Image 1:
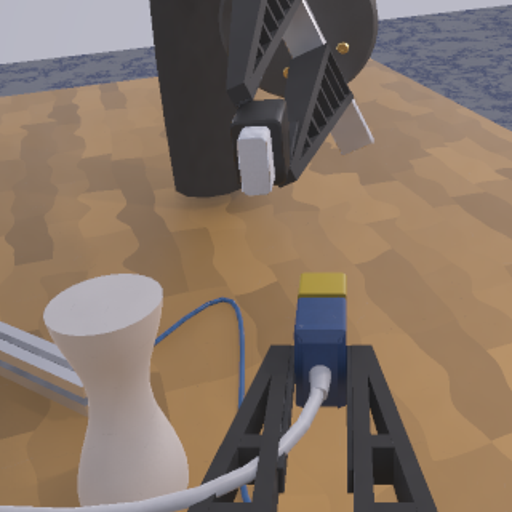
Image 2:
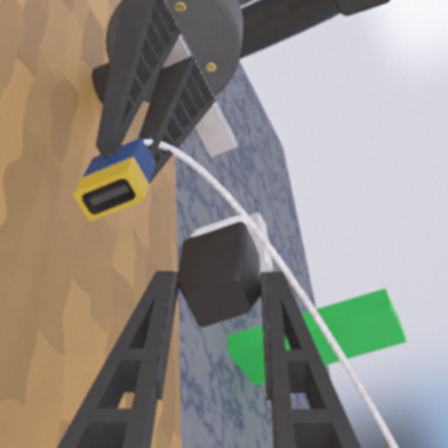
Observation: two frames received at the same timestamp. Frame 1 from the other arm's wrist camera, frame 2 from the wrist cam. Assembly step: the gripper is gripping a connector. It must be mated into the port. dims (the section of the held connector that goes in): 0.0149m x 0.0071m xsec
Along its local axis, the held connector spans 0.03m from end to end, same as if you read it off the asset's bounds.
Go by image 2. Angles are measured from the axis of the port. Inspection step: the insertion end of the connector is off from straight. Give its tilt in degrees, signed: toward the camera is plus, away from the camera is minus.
-2°

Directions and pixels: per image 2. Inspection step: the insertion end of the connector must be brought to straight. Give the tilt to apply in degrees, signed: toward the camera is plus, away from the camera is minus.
2°

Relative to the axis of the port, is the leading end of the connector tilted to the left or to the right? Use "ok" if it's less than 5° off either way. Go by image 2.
ok

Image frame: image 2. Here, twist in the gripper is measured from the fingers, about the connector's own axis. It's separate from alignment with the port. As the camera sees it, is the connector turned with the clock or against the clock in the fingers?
against
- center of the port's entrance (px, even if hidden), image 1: [323, 308]
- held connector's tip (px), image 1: [254, 167]
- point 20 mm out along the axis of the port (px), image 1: [325, 265]
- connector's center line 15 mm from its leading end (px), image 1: [261, 143]
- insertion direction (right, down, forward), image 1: [0.00, 0.31, -0.95]
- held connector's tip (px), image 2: [222, 233]
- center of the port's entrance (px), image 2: [108, 196]
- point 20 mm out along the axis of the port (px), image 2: [91, 236]
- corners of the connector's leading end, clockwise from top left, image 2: [191, 231], [243, 213], [252, 235], [201, 252]
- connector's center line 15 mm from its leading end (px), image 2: [220, 266]
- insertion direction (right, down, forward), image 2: [0.03, -0.34, 0.94]
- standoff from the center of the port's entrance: 13.7 mm
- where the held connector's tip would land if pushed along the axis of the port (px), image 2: [224, 206]
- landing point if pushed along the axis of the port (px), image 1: [247, 190]
